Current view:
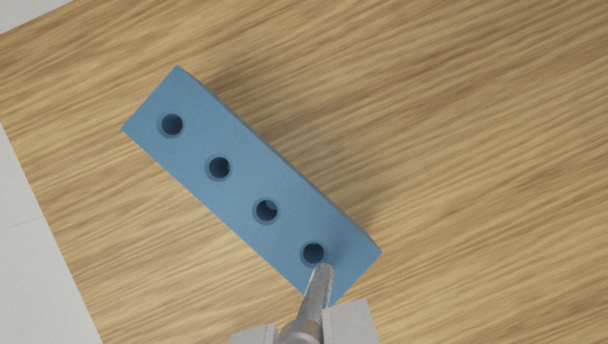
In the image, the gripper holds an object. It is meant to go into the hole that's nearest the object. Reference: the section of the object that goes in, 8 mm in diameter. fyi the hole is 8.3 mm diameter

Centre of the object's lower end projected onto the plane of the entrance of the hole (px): [323, 268]
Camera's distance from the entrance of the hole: 13.9 cm
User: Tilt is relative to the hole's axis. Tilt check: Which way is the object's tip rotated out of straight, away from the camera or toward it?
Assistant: The tip is rotated 2° toward the camera.
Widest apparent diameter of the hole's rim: 22 px
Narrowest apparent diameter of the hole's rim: 21 px
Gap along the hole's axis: 5.0 mm
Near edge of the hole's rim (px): [312, 243]
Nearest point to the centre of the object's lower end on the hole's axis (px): [313, 257]
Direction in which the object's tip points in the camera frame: [0.16, -0.08, 0.98]
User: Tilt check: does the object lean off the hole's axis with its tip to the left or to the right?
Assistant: Right
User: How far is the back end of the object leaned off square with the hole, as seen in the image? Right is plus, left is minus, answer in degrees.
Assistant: -9°
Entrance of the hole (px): [313, 254]
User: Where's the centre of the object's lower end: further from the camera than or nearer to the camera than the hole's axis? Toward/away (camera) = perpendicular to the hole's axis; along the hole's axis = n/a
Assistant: Further
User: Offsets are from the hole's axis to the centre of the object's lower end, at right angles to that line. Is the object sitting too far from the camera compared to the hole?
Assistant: Yes
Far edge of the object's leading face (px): [325, 282]
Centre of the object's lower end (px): [324, 272]
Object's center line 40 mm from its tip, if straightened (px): [331, 322]
